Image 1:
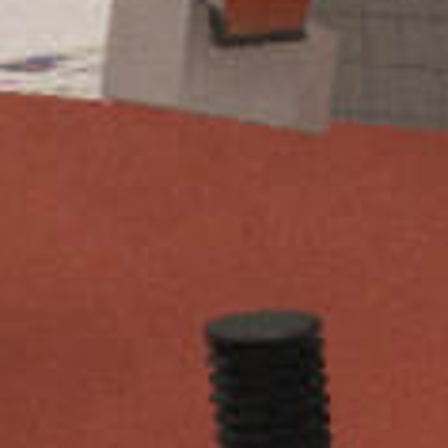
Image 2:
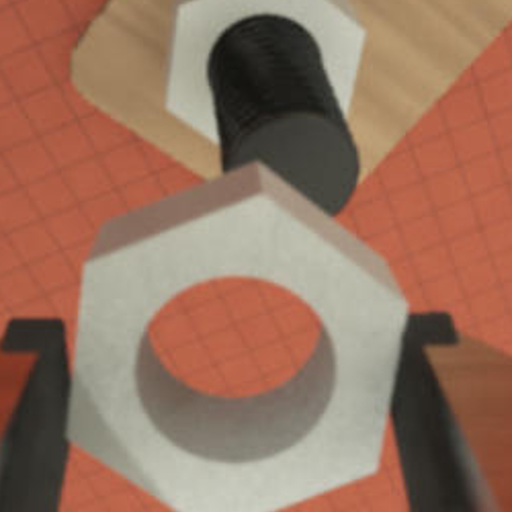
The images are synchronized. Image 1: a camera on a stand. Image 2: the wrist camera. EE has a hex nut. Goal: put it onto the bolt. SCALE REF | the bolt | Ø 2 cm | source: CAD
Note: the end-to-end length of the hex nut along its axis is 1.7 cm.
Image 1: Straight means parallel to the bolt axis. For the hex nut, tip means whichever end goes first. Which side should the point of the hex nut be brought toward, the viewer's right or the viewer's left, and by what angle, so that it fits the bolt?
The viewer's right, 13.8°
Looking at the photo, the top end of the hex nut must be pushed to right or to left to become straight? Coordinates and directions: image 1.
left
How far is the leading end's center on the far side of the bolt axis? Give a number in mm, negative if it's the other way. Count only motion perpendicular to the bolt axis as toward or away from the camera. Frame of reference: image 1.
9.7
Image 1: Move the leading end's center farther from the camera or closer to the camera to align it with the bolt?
closer
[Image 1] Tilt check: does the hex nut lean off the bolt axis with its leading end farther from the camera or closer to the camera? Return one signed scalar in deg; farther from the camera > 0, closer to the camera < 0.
-9.0
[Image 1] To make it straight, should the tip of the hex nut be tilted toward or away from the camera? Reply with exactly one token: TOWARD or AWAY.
AWAY
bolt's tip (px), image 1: (262, 322)
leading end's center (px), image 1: (213, 117)
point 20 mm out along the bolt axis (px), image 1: (250, 199)
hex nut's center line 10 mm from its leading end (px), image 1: (222, 54)
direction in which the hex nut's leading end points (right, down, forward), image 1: [-0.17, 0.97, 0.15]
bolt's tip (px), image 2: (293, 176)
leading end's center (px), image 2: (234, 316)
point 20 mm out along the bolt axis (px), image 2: (312, 250)
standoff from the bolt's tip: 31.8 mm
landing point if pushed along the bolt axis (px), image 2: (217, 186)
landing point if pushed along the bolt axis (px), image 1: (232, 311)
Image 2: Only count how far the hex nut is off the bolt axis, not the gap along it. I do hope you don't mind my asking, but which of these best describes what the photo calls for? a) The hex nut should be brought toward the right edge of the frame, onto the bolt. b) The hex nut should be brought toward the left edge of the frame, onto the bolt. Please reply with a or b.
a
